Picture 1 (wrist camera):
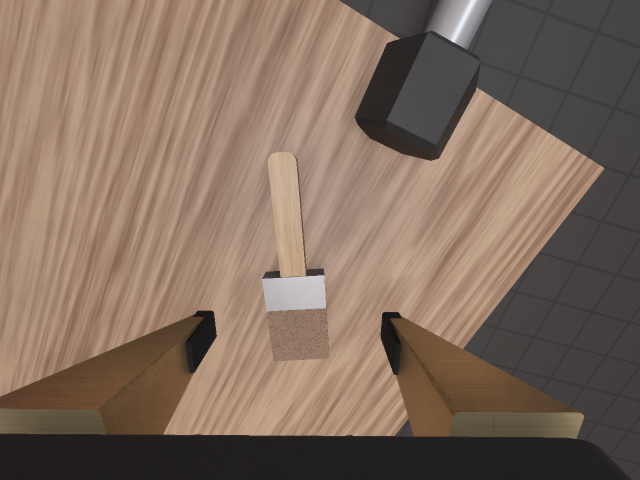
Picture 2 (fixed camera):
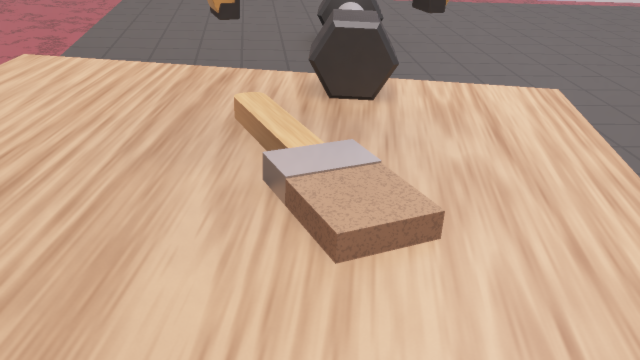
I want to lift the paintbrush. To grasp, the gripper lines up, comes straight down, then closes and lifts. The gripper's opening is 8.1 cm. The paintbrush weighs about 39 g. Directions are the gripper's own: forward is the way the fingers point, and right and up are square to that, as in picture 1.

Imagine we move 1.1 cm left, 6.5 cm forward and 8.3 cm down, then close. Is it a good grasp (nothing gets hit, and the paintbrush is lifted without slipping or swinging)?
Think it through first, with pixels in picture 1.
Open fingertips: [243, 365] and [341, 366]
Their height above the table: 0.5 cm
Way in: clear.
Between the pads: nothing. They close 0.5 cm to the side of it.
Answer: No

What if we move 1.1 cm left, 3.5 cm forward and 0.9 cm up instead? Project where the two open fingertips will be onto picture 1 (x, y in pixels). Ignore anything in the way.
[218, 277] and [350, 278]

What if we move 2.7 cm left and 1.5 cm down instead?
[166, 349] and [326, 350]

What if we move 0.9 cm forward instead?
[222, 313] and [377, 314]

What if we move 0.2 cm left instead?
[211, 323] and [377, 325]
